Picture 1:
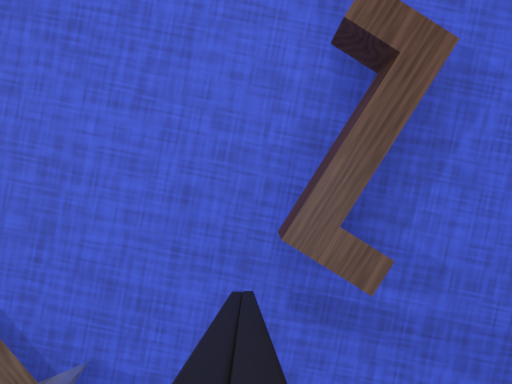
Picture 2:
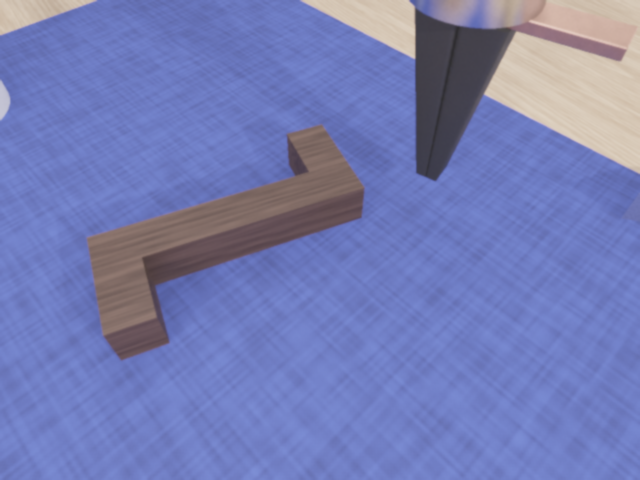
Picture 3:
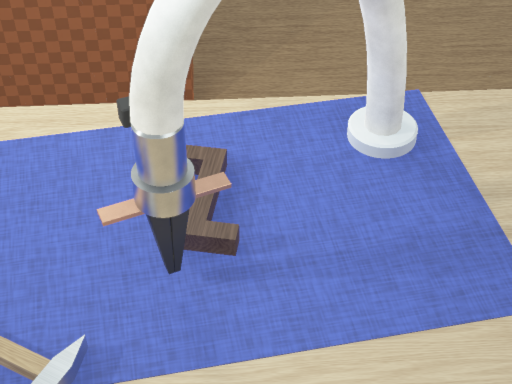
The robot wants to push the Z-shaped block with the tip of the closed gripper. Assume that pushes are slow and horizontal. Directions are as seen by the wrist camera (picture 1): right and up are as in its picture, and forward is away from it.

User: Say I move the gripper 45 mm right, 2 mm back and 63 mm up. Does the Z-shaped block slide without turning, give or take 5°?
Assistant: Yes

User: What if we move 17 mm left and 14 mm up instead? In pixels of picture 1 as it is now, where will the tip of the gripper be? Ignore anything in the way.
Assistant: [215, 280]

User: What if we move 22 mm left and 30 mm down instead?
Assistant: [206, 353]

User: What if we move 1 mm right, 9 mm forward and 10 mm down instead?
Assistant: [244, 313]

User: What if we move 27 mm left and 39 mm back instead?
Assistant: [178, 343]
